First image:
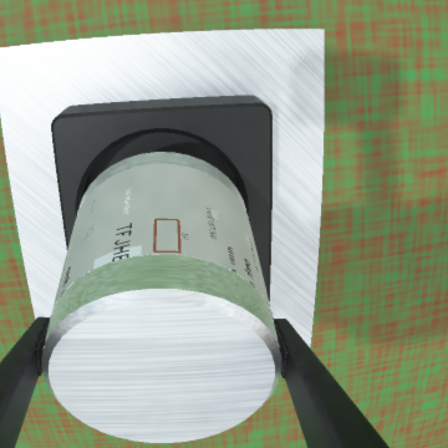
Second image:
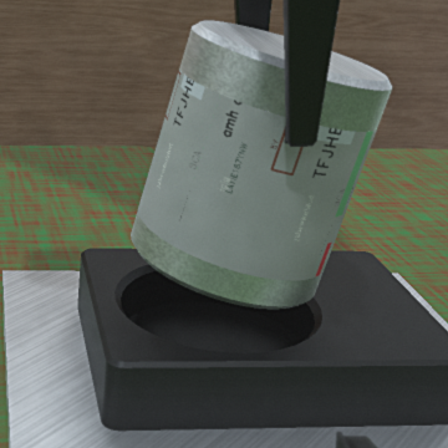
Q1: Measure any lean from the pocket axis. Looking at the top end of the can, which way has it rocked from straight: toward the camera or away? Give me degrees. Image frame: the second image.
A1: Away from the camera, 3°
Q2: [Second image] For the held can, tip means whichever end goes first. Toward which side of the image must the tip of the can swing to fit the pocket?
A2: Right
